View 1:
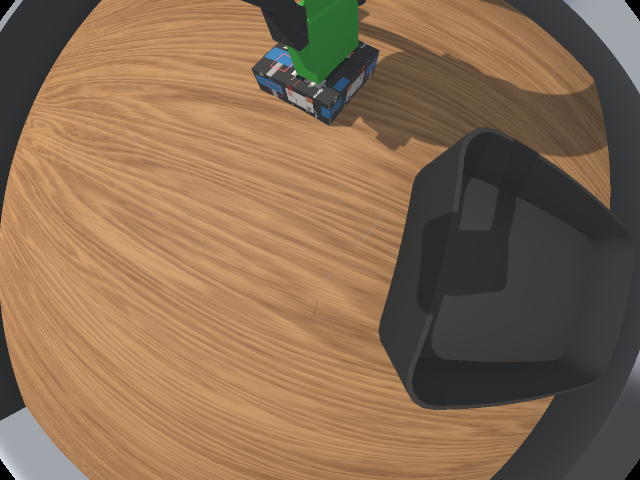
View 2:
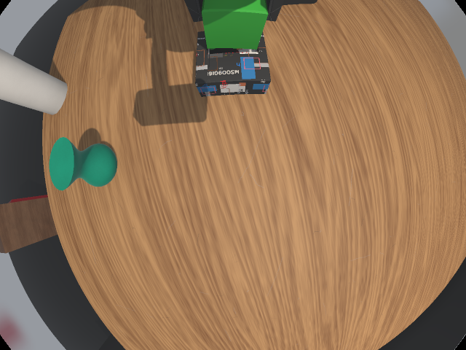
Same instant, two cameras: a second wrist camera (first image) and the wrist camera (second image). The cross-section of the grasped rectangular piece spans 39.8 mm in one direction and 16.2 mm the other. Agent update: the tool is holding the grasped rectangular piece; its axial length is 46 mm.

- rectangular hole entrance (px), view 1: [326, 60]
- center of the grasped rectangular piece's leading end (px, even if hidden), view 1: [328, 59]
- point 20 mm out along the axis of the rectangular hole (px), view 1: [326, 38]
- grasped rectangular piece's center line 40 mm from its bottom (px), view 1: [319, 9]
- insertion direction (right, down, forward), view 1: [0.03, 0.00, 1.00]
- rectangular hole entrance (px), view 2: [232, 44]
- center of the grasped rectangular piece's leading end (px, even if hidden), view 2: [232, 41]
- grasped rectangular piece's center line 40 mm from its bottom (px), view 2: [234, 8]
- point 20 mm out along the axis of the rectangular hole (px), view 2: [231, 28]
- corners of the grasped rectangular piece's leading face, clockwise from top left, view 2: [209, 35], [254, 36], [255, 49], [208, 48]
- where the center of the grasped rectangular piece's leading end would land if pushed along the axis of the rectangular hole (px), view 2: [232, 43]
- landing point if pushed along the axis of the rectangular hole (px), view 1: [328, 61]
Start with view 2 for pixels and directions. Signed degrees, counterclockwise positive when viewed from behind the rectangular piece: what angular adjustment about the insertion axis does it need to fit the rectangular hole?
+2
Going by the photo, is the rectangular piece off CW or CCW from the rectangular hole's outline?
It's off 2° CW.
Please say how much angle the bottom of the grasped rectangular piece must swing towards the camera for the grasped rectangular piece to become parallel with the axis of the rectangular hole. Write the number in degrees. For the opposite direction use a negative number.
+5
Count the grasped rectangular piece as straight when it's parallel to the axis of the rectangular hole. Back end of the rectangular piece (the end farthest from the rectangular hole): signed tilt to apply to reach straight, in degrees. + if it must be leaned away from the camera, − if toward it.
5°
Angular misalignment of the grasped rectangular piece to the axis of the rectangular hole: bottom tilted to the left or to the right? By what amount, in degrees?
left, 3°
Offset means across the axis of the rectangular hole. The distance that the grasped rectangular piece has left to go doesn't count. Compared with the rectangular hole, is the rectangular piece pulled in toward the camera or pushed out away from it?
Pushed out
